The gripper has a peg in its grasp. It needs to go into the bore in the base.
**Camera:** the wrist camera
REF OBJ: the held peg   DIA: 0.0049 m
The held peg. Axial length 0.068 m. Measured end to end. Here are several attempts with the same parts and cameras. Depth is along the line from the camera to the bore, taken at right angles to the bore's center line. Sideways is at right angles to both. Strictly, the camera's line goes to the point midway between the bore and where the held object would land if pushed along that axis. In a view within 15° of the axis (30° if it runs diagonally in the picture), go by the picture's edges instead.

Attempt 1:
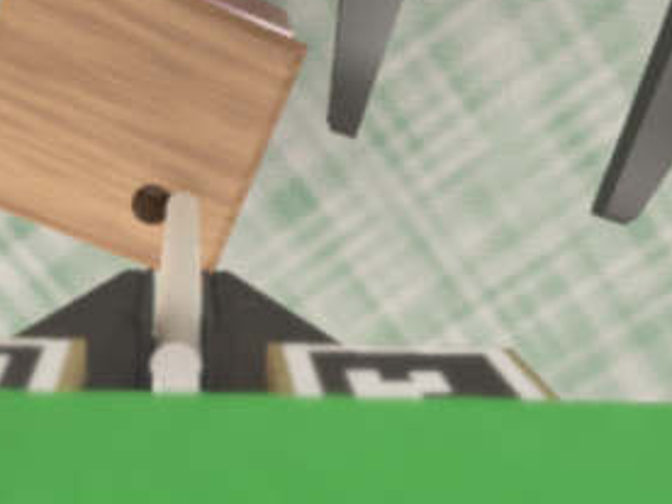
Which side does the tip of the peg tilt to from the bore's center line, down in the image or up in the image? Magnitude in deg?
up, 2.6 deg

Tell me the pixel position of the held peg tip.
(182, 207)

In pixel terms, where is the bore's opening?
(152, 204)

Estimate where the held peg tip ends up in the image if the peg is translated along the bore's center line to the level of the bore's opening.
(182, 206)

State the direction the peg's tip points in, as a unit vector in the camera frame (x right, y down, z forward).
[0.00, -0.37, 0.93]

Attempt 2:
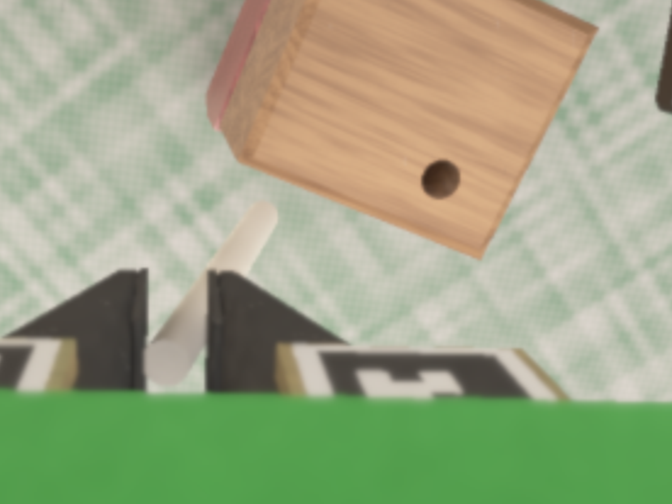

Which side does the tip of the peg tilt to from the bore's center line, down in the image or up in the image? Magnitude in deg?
down, 0.3 deg

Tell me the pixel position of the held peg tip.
(262, 216)

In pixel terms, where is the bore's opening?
(440, 179)

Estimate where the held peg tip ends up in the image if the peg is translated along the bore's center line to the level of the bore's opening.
(255, 203)

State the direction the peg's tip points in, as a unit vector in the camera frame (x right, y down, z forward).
[0.19, -0.34, 0.92]

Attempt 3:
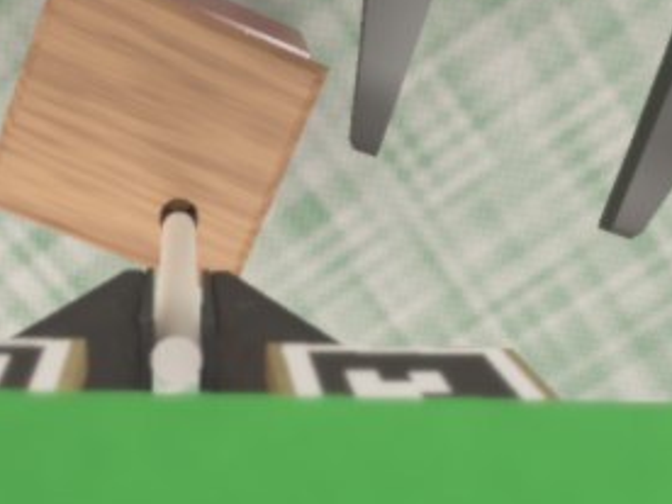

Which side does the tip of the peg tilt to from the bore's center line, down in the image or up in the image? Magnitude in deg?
0.0 deg

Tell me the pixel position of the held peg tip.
(178, 228)

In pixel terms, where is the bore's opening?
(179, 218)

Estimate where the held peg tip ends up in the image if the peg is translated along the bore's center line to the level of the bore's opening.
(179, 218)

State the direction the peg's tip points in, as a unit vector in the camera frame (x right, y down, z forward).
[-0.02, -0.32, 0.95]

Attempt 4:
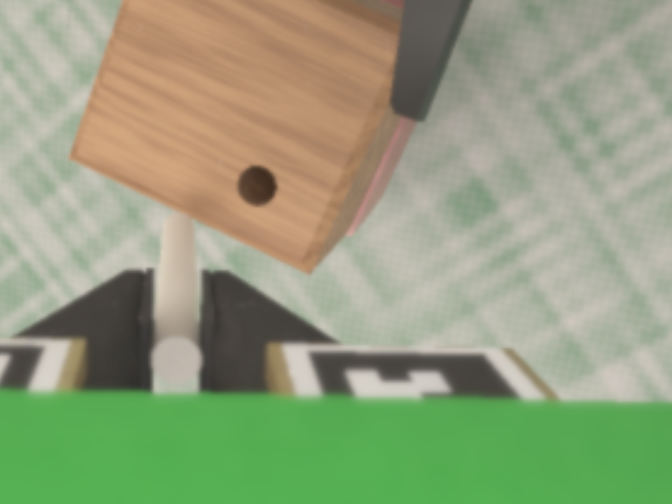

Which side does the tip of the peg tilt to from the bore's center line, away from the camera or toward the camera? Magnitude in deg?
away, 15.0 deg

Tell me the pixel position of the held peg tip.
(178, 228)

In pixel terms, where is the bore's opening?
(257, 186)

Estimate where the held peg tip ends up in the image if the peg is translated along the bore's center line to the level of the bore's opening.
(194, 218)

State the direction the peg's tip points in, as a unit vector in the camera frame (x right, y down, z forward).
[-0.02, -0.32, 0.95]

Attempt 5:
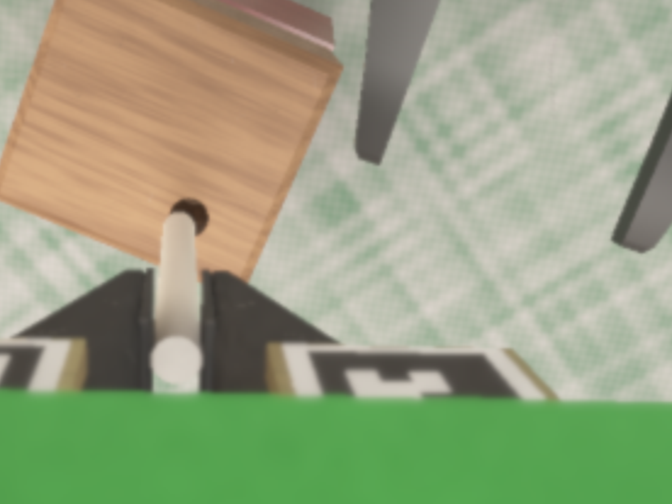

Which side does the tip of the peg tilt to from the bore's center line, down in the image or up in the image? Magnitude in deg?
down, 2.0 deg

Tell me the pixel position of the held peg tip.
(178, 228)

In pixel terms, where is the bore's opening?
(189, 217)

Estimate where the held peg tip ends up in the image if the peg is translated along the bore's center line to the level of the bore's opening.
(181, 218)

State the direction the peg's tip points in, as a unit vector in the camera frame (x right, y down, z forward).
[-0.02, -0.32, 0.95]

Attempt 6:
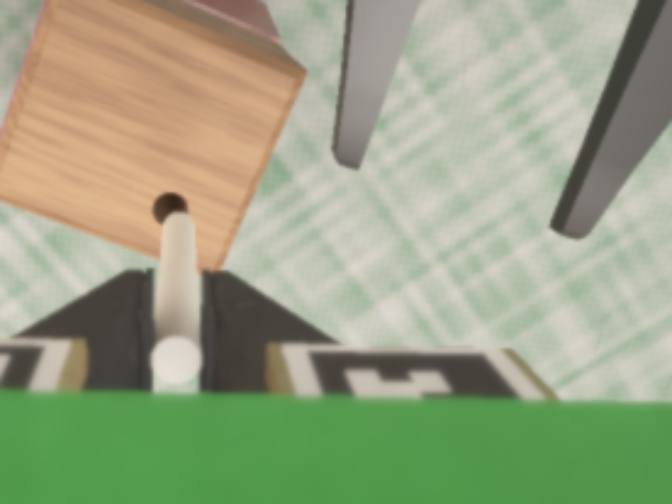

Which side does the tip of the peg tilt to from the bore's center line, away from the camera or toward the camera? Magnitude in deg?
away, 6.7 deg

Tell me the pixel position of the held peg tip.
(178, 228)

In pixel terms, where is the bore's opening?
(170, 209)

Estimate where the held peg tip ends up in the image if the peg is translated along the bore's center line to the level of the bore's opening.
(169, 186)

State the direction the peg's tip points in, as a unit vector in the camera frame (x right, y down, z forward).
[-0.02, -0.32, 0.95]

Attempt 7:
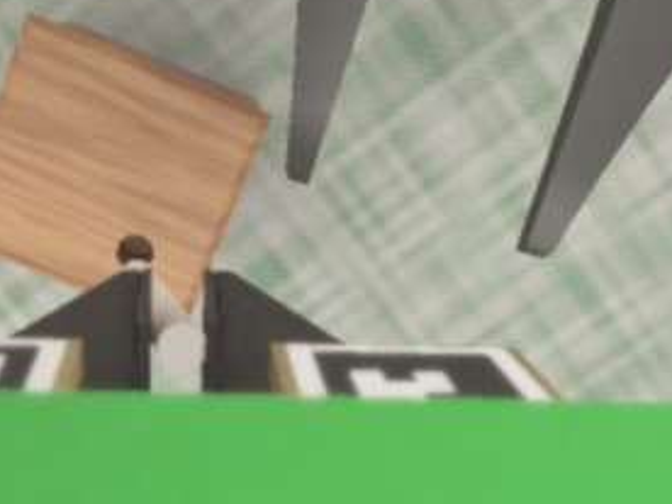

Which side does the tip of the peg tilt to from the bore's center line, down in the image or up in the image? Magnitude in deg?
down, 1.7 deg

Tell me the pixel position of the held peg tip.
(137, 275)

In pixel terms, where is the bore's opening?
(135, 253)

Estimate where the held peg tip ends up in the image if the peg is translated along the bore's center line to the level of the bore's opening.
(141, 259)

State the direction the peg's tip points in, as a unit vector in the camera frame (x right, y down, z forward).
[-0.12, -0.19, 0.97]

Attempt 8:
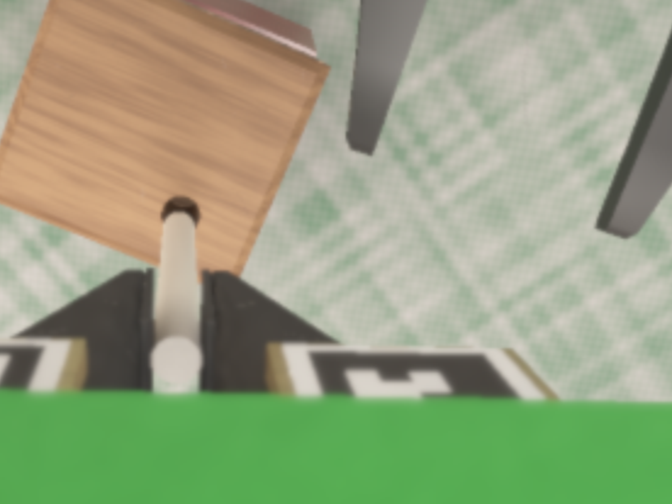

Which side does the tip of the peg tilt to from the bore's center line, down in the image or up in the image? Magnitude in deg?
down, 0.2 deg

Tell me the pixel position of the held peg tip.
(178, 228)

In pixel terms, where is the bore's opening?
(180, 215)

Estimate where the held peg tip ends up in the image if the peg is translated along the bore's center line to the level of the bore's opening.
(180, 215)

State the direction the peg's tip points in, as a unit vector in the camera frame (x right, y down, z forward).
[-0.02, -0.32, 0.95]
